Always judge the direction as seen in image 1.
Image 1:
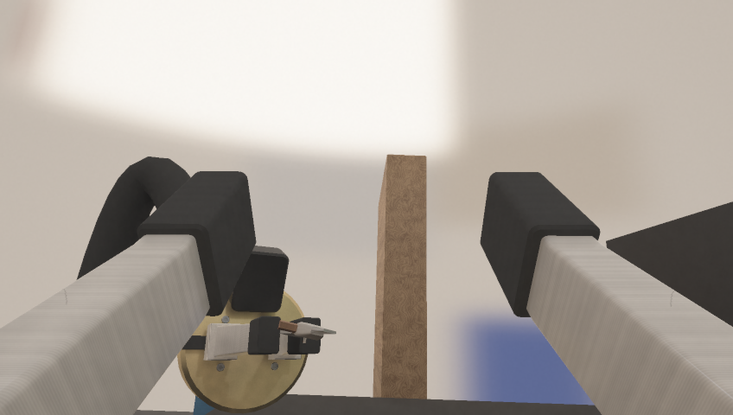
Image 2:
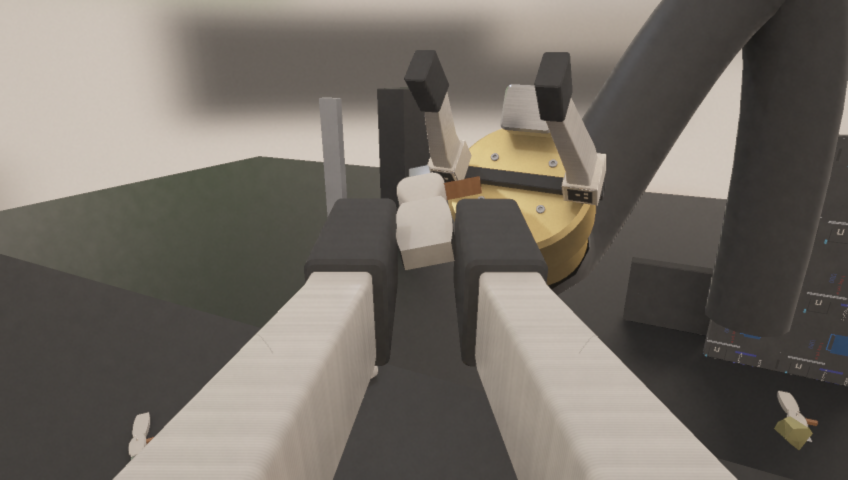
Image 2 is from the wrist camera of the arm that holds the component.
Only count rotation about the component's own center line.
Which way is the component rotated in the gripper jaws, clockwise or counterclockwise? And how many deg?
clockwise, 11°
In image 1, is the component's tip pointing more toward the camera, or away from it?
toward
